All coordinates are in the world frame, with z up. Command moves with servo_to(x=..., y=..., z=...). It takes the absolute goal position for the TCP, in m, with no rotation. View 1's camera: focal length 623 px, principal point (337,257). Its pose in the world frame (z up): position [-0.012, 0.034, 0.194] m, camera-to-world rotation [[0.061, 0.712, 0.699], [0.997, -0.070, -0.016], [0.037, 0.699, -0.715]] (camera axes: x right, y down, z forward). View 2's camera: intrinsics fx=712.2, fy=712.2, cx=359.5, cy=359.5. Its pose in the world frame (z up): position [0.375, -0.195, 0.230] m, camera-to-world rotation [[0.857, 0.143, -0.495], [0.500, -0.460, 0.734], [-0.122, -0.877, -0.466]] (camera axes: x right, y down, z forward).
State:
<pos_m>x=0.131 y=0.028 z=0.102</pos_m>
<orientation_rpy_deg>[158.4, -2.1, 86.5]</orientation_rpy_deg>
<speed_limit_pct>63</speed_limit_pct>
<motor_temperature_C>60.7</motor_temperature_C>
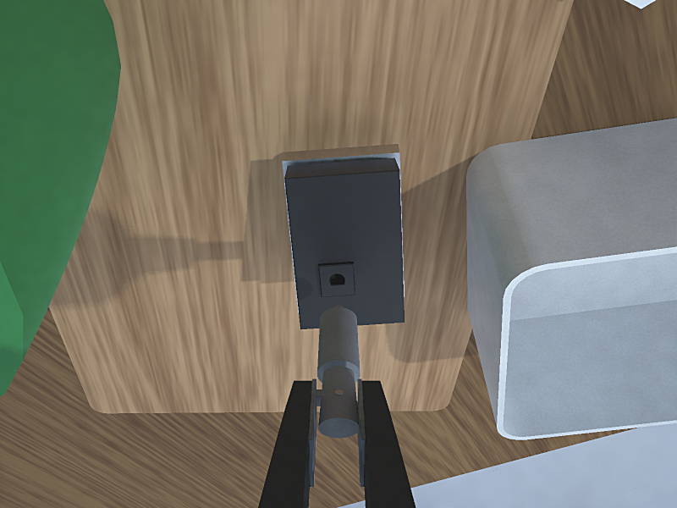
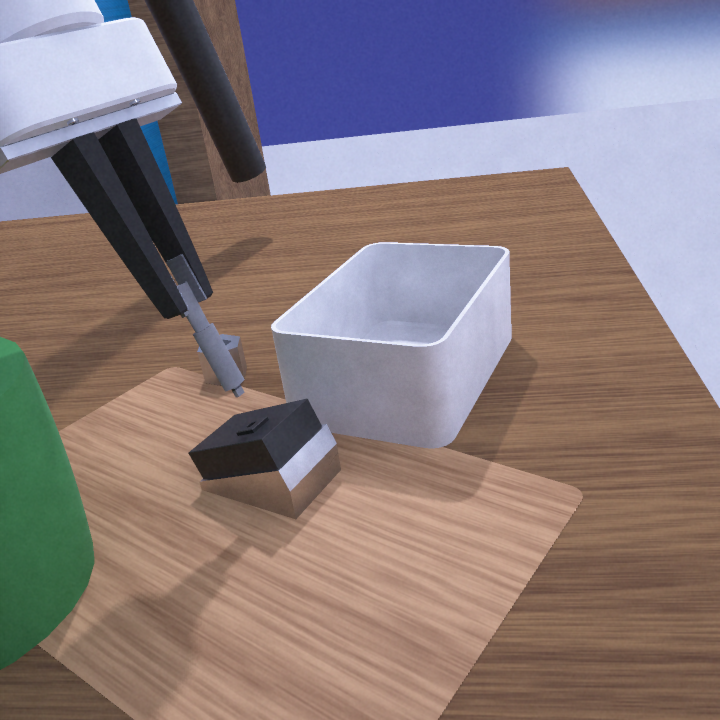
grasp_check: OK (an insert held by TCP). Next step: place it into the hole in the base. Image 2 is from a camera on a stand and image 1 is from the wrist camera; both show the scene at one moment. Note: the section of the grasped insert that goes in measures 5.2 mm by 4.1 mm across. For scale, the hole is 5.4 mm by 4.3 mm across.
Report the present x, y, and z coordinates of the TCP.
x=0.131 y=0.028 z=0.102
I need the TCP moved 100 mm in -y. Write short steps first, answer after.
Now at x=0.131 y=0.028 z=0.102
Move by x=0.000 y=-0.100 z=0.000
x: 0.131 + 0.000 = 0.131
y: 0.028 - 0.100 = -0.072
z: 0.102 + 0.000 = 0.102
Answer: servo_to(x=0.131, y=-0.072, z=0.102)
